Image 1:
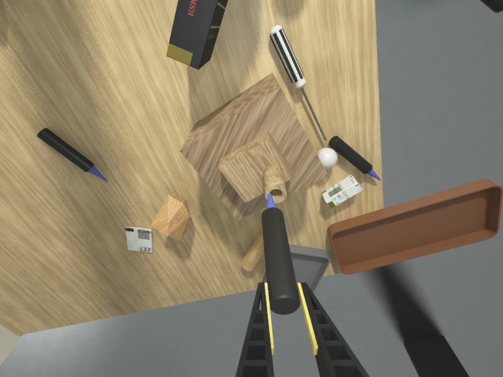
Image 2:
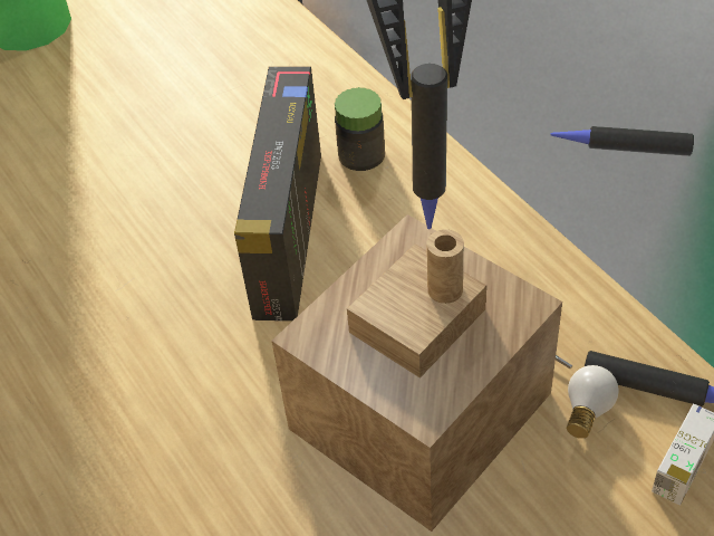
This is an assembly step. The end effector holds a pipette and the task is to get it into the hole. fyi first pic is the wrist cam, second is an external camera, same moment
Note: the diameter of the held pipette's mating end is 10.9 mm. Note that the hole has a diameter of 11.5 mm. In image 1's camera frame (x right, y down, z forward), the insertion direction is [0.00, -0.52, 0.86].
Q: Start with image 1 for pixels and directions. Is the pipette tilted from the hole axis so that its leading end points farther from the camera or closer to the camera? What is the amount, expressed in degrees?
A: Closer, 1°

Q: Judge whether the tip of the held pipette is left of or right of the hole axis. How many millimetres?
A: Left, 5 mm

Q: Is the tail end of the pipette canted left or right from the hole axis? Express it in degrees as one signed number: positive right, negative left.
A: 0

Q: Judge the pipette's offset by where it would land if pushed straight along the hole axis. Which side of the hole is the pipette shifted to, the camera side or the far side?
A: The camera side, 7 mm.

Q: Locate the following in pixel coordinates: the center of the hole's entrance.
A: [275, 194]

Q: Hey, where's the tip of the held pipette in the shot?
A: [269, 193]

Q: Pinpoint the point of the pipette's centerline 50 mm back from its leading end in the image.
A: [274, 235]

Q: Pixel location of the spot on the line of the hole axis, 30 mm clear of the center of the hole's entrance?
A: [279, 215]

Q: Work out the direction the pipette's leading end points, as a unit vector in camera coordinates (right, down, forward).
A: [0.00, -0.53, 0.85]

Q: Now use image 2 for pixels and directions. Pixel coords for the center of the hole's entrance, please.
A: [445, 243]

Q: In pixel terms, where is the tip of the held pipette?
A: [429, 227]

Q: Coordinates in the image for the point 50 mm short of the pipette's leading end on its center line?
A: [429, 157]

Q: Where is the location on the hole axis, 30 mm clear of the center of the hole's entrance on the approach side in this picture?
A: [445, 202]

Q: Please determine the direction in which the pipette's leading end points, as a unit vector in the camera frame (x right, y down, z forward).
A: [0.05, 0.64, 0.76]

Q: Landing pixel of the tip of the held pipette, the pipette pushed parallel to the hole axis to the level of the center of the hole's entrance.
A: [429, 238]

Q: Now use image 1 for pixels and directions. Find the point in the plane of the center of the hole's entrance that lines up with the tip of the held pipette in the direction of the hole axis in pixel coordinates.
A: [268, 188]
